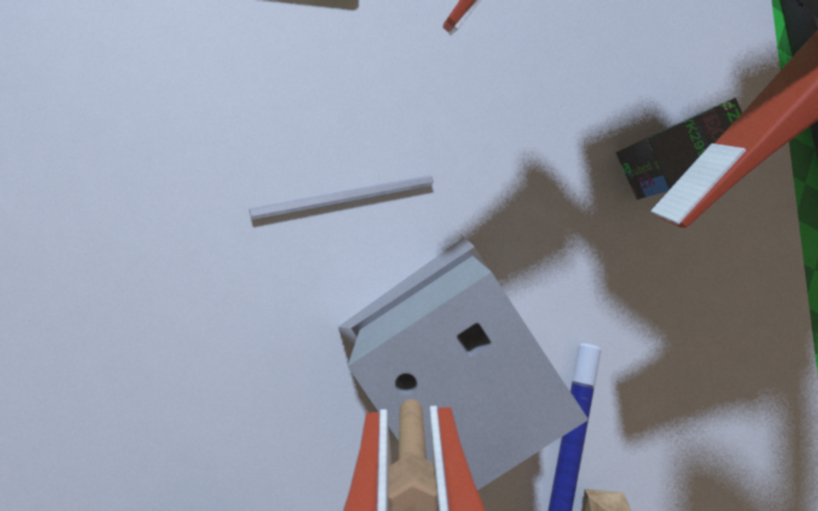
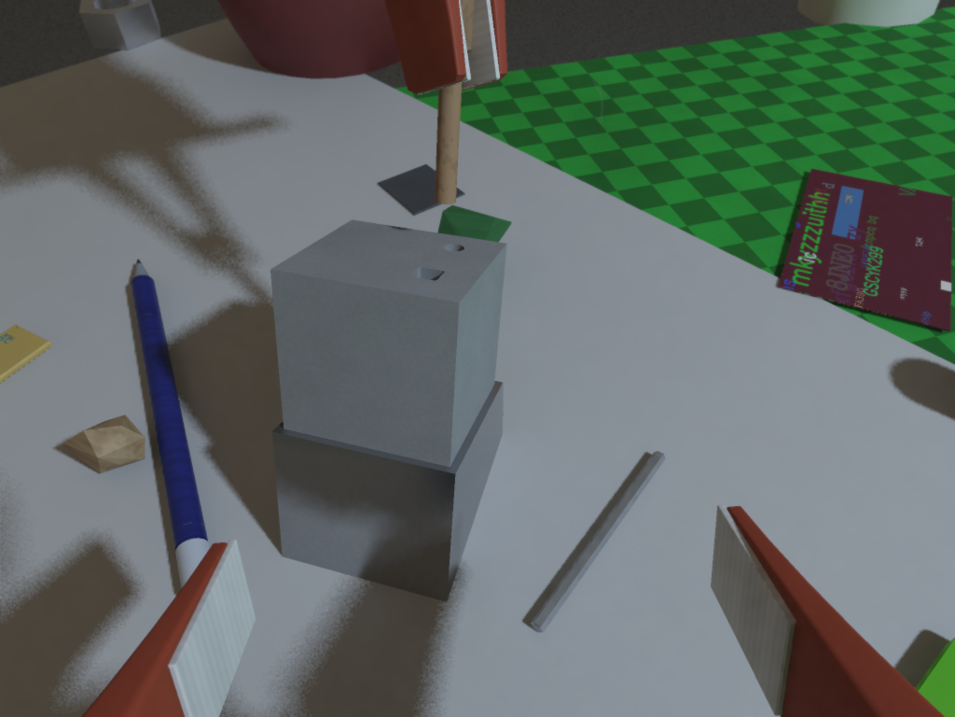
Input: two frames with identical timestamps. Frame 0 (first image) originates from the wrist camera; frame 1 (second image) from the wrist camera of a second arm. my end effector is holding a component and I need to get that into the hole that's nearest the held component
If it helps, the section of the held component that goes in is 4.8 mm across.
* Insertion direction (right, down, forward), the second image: [-0.07, 0.88, 0.47]
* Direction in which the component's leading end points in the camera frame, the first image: [-0.01, -0.09, 1.00]
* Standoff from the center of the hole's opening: 10.3 mm
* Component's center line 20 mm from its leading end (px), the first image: (412, 448)
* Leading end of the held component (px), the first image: (411, 410)
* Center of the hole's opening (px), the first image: (406, 383)
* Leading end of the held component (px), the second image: (445, 201)
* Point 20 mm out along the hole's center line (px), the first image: (406, 414)
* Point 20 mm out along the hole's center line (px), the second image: (458, 159)
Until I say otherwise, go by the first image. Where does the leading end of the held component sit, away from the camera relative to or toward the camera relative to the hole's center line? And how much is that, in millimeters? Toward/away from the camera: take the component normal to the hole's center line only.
2.6 mm away
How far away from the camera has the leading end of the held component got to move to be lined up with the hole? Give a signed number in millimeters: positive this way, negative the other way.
-2.6
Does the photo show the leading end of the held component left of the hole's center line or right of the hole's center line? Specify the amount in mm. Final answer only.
1.0 mm right
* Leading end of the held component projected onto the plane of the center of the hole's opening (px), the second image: (443, 245)
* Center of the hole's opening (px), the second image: (453, 247)
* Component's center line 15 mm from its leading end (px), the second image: (448, 132)
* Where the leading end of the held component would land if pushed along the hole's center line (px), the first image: (410, 395)
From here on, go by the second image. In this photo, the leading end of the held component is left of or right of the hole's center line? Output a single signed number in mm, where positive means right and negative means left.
-2.4
